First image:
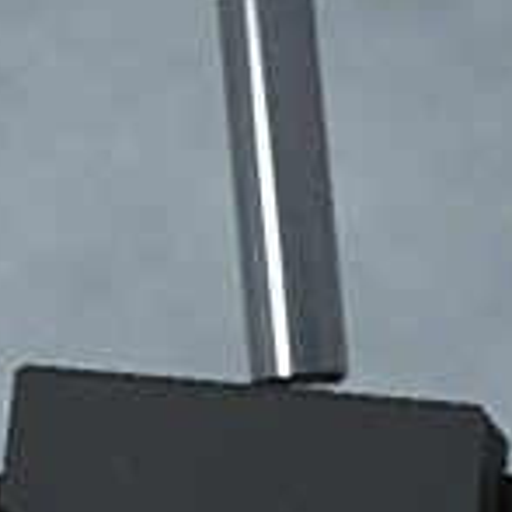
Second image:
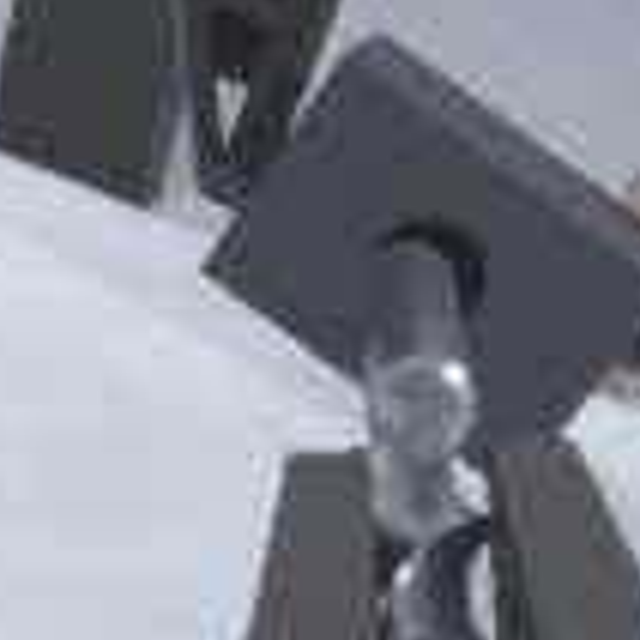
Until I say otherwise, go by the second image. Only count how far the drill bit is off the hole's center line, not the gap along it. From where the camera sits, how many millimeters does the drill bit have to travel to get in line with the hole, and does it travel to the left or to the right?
1.4 mm, to the right
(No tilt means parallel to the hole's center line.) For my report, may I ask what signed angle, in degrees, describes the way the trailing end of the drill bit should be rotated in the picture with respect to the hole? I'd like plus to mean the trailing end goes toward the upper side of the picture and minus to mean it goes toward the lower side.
+5°
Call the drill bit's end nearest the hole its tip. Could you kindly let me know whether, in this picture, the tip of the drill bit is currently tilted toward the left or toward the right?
The tip is tilted toward the left.
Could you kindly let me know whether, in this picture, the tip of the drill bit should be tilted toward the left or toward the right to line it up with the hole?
The tip should be tilted toward the right.
